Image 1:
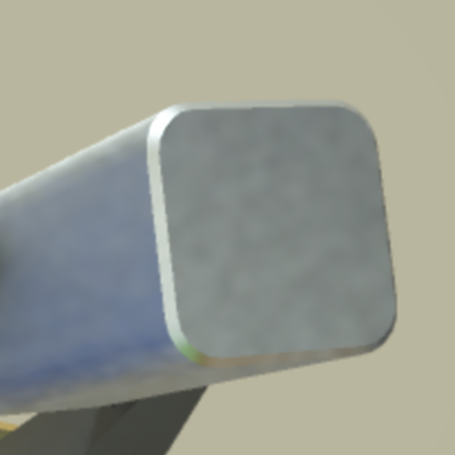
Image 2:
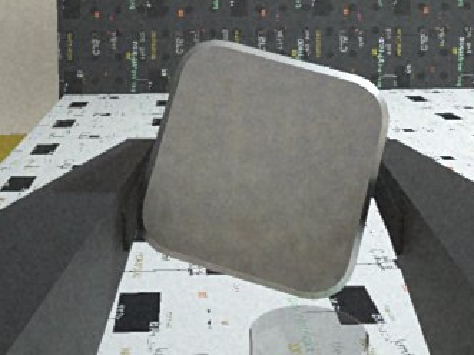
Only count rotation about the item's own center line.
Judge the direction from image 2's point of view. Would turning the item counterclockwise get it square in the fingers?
yes
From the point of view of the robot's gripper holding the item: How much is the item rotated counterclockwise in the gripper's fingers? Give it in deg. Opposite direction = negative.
-16
